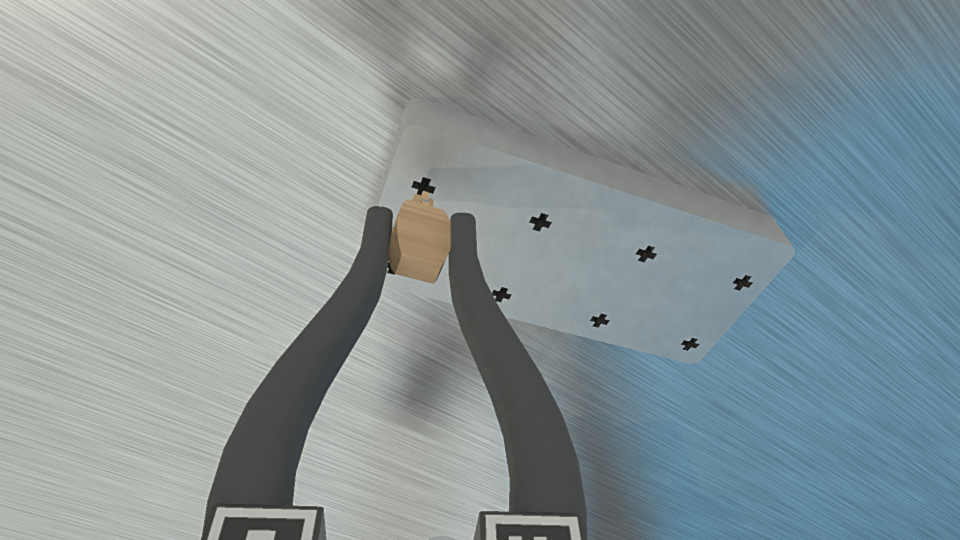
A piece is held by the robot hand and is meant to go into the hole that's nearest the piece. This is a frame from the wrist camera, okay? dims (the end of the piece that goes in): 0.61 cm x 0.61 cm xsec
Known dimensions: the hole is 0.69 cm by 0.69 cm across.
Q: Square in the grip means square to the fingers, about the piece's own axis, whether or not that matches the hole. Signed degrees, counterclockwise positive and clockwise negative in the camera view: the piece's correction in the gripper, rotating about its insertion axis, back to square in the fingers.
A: 14°
